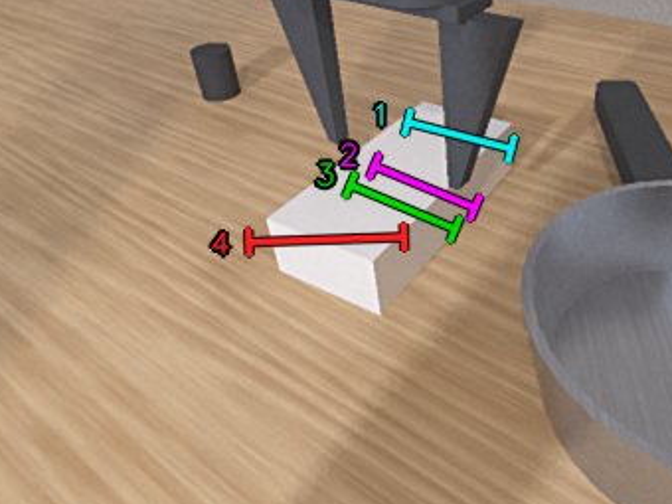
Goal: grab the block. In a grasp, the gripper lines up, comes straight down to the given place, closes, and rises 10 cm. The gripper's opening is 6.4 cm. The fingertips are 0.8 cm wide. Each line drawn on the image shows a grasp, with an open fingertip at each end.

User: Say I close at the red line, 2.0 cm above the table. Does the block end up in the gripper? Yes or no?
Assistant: No
